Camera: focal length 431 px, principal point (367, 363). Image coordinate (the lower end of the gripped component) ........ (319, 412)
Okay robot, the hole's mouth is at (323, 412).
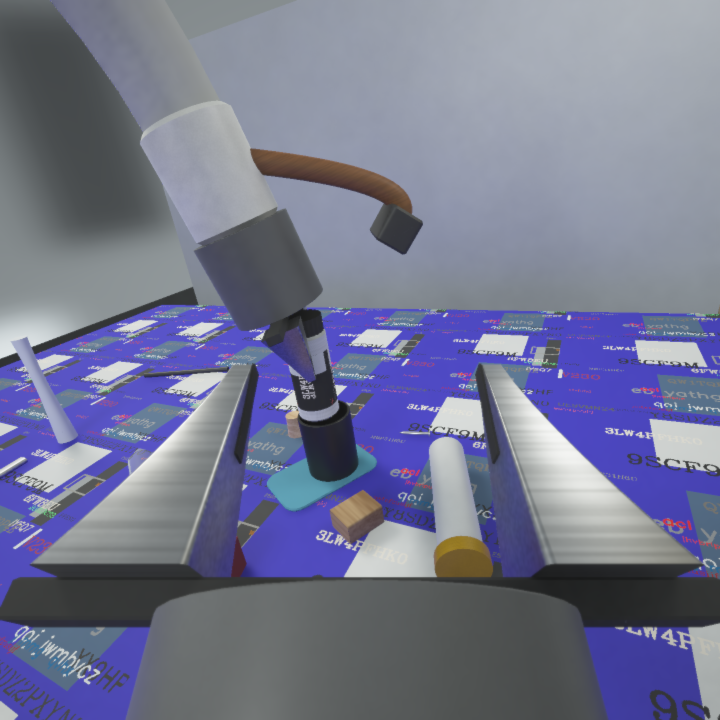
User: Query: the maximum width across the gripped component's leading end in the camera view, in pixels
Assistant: 35
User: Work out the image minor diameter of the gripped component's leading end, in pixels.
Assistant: 17
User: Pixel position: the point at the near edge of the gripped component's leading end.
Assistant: (321, 420)
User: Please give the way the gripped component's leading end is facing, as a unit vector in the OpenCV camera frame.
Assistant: [0.13, 0.90, 0.41]
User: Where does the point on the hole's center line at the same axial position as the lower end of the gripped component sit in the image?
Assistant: (323, 410)
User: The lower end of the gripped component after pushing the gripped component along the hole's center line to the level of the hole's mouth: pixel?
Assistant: (320, 414)
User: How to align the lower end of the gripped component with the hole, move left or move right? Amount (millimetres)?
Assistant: 3 mm right
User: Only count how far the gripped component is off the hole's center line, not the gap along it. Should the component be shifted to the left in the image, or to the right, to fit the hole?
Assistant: It should be shifted to the right.
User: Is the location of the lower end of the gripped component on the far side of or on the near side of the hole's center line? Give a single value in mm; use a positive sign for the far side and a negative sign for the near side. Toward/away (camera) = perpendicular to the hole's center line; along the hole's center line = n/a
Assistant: -2
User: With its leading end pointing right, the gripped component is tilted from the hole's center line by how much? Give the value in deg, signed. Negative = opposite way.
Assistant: 0
